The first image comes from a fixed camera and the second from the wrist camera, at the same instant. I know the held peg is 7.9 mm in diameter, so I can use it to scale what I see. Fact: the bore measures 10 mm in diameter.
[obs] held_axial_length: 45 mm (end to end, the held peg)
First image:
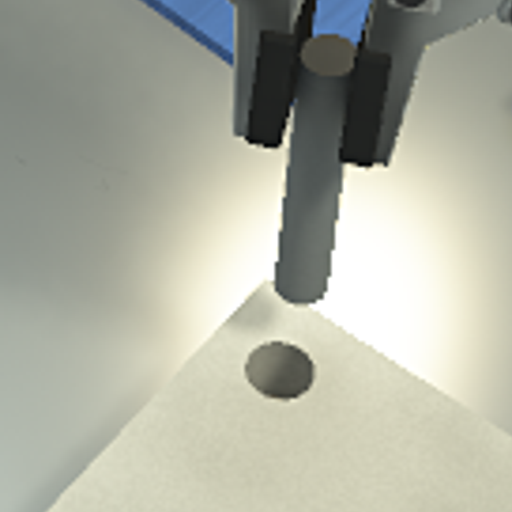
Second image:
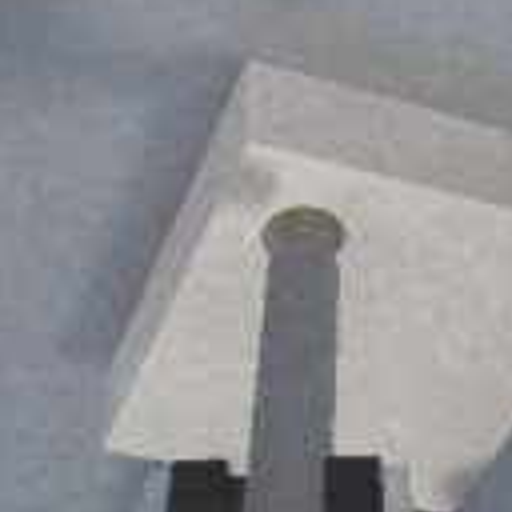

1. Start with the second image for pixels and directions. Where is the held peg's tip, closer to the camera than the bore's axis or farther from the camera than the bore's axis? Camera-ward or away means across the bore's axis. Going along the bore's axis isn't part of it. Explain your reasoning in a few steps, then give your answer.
The second image: leading end at [303, 271], bore at [303, 236]
The first image: leading end at [301, 284], bore at [280, 370]
Let g be the gap along the axis, d the offset away from the second image's camera, and s the offset to the right in the second image
s ≈ -0.1 mm
In the second image it looks 3.6 mm out along the axis: 0.71 g + 0.7 d = 3.6
In the first image it looks 12.4 mm out along the axis: 0.59 g - 0.81 d - 0.05 s = 12.4
Solving: g = 11.7 mm, d = -6.8 mm
=> closer

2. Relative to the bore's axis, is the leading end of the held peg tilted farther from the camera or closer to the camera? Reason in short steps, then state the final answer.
If it were straight, the held peg would be seen about 47° from end-on
It's seen about 42° from end-on
Its tail end leans 47 - 42 = 5° closer to the camera, so its leading end points farther from the camera
=> farther

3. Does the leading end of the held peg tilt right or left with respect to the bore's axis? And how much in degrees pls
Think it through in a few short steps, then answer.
Leading end at [303, 271]
20 mm back along its center line: [293, 413]
If it were straight, that would be at [308, 424]
The difference has a component of 14.4 px left
At about 10.43 px/mm, that's 14.4 / 10.43 = 1.4 mm
Its tail end leans asin(1.4 / 20) = 4° that way, so its leading end points right
=> right, 4°
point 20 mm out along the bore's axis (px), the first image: [298, 286]
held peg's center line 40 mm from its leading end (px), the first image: [326, 81]
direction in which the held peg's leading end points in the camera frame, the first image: [0.01, 0.59, 0.81]
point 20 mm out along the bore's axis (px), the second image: [307, 372]
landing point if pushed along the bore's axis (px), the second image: [300, 195]
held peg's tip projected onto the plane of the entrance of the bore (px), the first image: [290, 333]

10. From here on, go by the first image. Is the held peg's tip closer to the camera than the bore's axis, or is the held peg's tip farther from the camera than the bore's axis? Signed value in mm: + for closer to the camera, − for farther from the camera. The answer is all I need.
-6.7

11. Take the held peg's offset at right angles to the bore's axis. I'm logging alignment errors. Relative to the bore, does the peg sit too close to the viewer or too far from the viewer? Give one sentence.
It sits too far from the viewer.
